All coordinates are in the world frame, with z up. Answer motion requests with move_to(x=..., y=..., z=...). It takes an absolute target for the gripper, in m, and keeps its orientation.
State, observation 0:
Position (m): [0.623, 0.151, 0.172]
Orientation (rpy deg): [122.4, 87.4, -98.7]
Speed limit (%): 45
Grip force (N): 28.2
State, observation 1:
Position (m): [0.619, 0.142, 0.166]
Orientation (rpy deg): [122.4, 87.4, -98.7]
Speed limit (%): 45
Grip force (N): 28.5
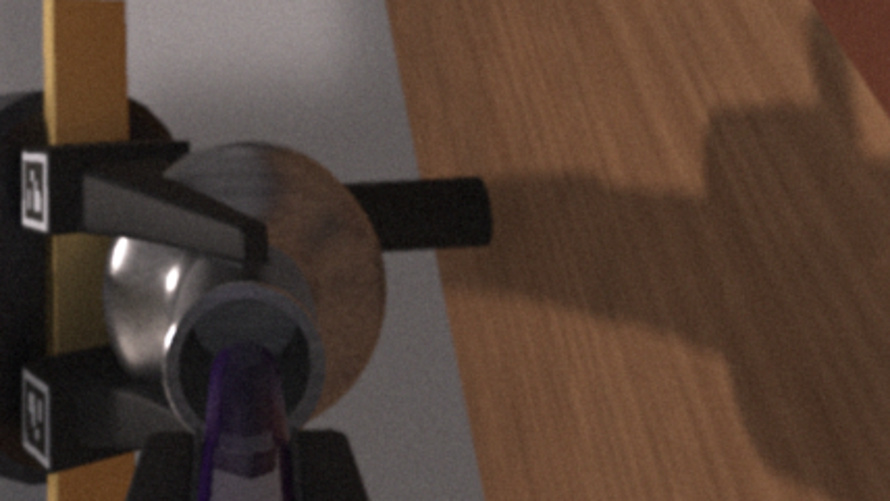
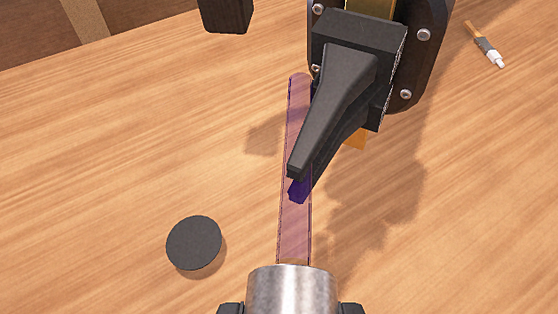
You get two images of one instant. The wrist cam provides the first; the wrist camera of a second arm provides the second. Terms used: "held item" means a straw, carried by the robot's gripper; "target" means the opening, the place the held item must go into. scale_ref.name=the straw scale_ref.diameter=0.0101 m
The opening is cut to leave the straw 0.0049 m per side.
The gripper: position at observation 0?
[0.623, 0.151, 0.172]
